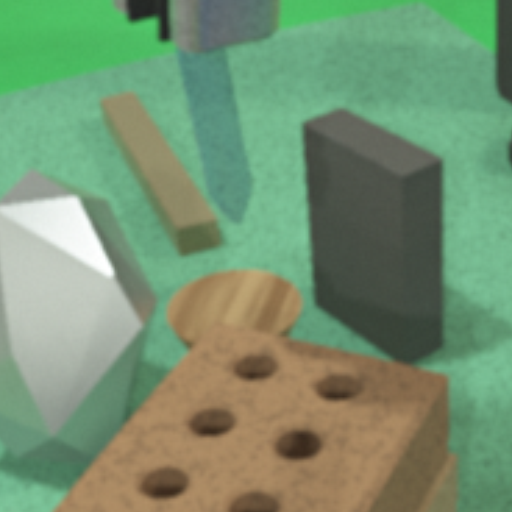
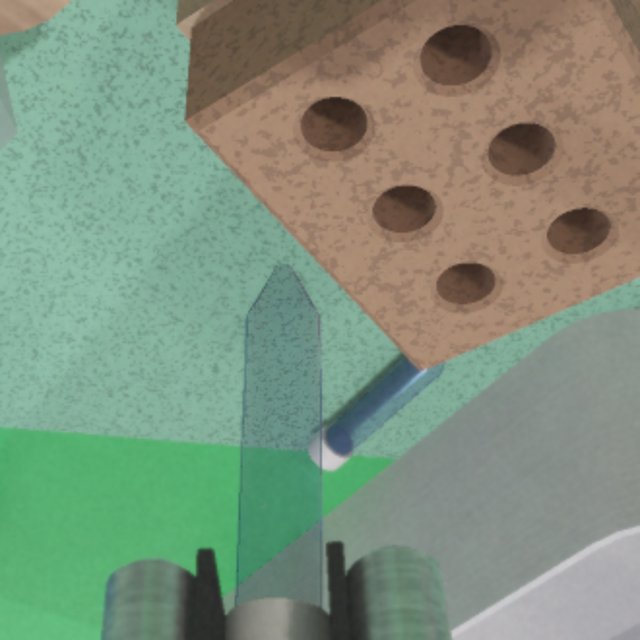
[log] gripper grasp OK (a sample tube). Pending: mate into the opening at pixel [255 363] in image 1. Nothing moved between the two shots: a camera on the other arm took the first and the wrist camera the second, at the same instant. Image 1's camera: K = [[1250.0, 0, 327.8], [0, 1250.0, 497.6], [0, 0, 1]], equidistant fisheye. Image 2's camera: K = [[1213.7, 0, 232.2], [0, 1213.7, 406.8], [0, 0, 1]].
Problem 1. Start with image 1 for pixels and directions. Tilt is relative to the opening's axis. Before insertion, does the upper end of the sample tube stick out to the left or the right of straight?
left

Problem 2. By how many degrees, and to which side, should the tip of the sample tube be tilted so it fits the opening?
5° to the left

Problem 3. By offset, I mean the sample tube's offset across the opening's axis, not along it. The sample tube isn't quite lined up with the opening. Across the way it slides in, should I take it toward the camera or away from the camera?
toward

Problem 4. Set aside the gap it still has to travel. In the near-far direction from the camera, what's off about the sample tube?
It's too far from the camera.

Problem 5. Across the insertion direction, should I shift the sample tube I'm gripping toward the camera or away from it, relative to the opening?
I should shift it toward the camera.
